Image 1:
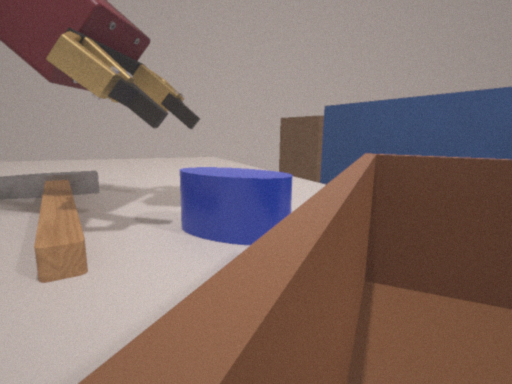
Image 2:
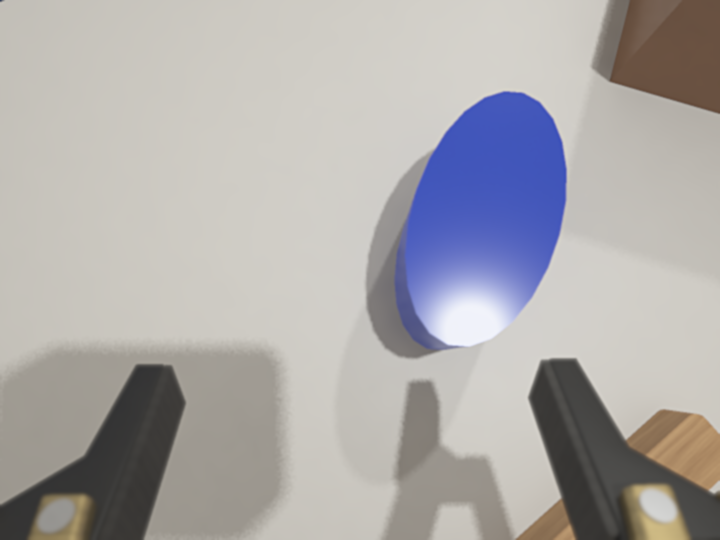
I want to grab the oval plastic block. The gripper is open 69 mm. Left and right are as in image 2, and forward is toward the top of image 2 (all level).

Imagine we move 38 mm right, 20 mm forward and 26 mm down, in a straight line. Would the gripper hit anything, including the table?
No.

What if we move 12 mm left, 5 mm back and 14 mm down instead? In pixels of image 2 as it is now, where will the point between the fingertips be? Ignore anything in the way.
(304, 404)

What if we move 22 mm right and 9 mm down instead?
(460, 379)

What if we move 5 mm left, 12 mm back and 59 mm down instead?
(341, 412)
